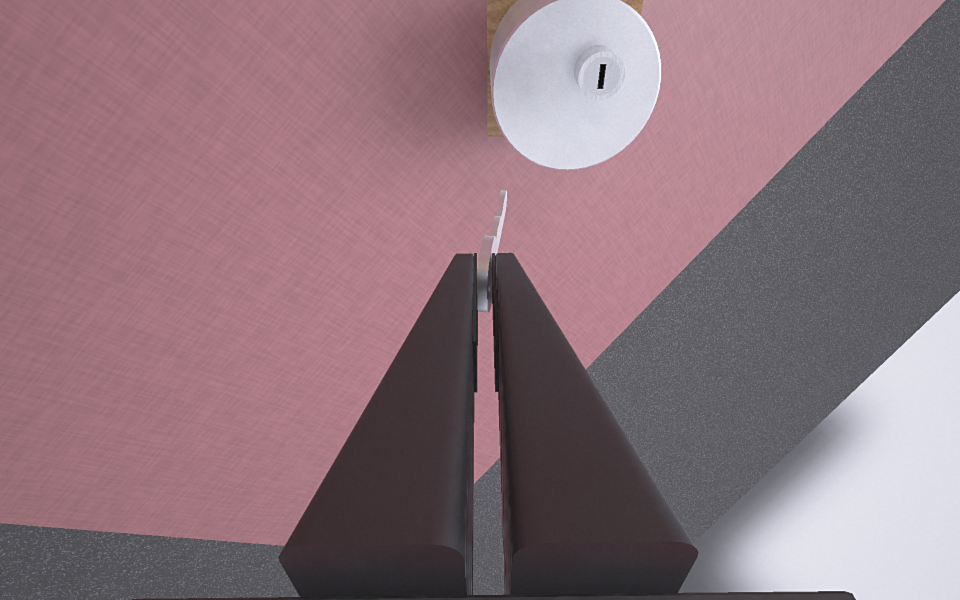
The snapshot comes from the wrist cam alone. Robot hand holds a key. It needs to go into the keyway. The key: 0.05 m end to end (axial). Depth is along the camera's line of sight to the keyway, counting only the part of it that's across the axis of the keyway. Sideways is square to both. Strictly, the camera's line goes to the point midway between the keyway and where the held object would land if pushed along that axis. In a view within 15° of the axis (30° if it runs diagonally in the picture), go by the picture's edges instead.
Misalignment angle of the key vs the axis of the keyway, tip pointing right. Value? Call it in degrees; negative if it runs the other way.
10.9
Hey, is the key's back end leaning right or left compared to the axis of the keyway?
left
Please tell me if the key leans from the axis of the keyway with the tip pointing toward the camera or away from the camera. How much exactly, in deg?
toward, 2.6 degrees
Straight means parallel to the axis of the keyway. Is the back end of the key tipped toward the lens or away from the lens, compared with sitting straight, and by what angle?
Away from the lens, 2.6°
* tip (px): (504, 193)
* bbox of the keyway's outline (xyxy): [597, 64, 606, 88]
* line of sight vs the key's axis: 33.2 degrees
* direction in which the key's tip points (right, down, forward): [0.15, -0.70, 0.70]
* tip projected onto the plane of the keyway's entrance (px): (498, 129)
